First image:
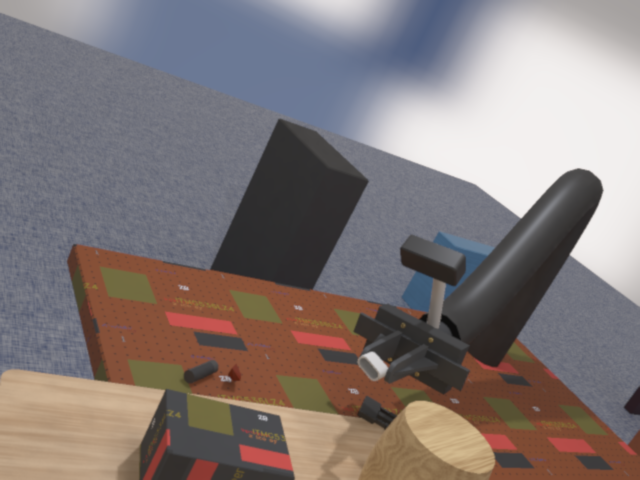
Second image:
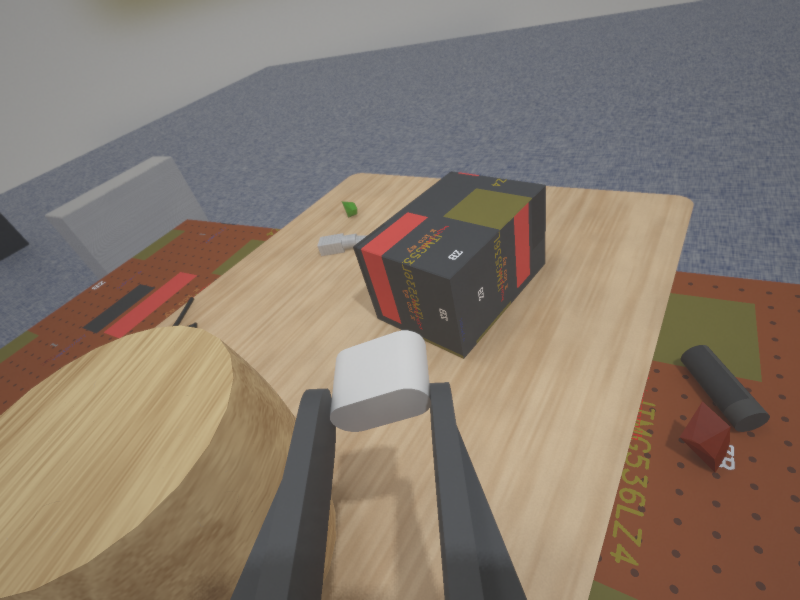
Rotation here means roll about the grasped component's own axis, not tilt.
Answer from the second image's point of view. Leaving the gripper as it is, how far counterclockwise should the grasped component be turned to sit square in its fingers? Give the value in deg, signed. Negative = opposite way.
-21
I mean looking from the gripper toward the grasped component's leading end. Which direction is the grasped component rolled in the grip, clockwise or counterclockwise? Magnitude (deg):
21° counterclockwise
